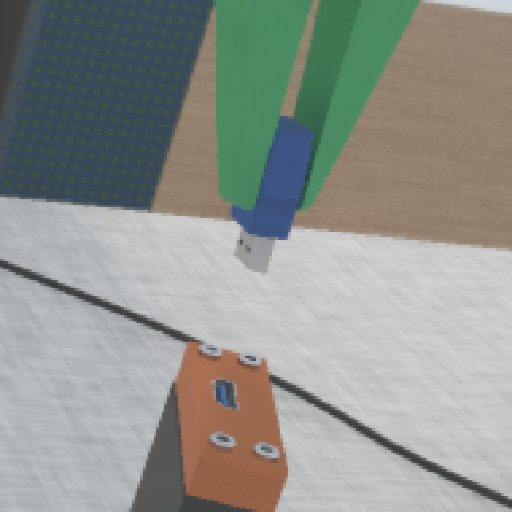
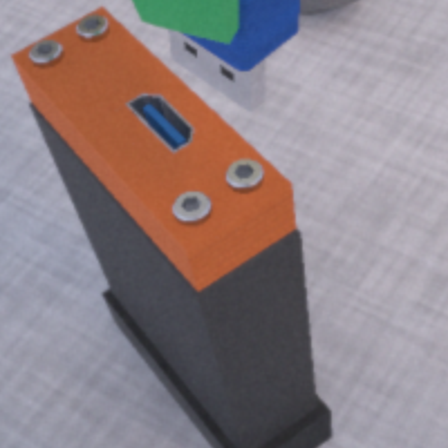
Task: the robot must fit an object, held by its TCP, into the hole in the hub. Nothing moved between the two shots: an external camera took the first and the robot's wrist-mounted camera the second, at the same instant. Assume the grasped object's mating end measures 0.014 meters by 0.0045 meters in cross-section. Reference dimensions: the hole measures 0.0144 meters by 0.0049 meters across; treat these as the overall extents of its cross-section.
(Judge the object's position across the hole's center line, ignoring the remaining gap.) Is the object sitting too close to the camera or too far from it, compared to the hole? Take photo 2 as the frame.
Too close
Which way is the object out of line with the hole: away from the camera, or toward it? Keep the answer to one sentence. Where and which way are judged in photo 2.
It is out of line toward the camera.
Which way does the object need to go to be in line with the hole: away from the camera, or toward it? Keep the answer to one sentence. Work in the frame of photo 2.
It needs to go away from the camera.
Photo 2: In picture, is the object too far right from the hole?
Yes
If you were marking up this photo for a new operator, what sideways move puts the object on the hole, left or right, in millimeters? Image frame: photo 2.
Left, 9.8 mm
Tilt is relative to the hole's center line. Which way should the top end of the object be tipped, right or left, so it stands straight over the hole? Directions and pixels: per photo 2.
It should be tipped left.
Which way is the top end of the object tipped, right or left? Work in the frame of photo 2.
It's tipped right.
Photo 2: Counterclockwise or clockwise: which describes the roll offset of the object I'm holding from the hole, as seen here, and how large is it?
Counterclockwise, 11°.
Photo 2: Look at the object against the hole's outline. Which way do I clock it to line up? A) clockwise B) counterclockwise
A
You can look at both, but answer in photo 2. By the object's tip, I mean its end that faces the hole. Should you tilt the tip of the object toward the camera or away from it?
toward
